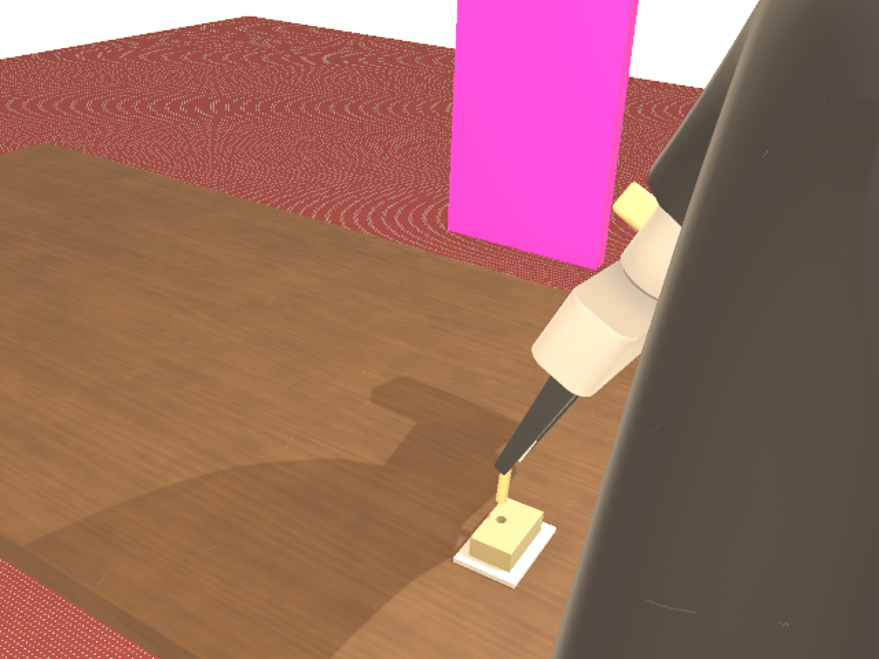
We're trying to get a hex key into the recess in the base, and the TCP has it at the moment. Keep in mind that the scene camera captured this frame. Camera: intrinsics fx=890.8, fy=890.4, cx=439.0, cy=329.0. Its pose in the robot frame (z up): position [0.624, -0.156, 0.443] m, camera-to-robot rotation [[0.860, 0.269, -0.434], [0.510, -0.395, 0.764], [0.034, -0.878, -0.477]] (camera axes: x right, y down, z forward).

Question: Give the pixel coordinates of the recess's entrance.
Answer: (500, 518)
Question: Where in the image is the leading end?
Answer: (501, 501)
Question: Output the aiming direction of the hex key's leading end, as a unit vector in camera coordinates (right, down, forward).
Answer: [-0.10, 0.91, 0.41]
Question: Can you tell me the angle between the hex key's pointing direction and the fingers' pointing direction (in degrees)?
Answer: 24.4
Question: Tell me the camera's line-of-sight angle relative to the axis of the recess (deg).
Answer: 49.8
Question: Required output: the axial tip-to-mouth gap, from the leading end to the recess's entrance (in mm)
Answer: 15.7
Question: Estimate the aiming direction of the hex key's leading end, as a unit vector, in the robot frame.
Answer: [-0.02, -0.10, -1.00]
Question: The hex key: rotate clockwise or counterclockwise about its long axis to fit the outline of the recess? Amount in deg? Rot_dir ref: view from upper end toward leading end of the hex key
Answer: Hard to tell from this view: somewhere between 37.0° clockwise and 8.0° counterclockwise. I'd look again from closer, or from another side.
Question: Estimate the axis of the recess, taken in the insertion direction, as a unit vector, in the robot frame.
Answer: [0.00, 0.00, -1.00]
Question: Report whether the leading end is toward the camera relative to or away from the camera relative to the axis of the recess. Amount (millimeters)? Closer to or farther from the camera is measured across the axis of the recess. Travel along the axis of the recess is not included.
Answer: 0.4 mm away
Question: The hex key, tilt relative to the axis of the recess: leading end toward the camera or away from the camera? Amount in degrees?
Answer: 4.5° toward
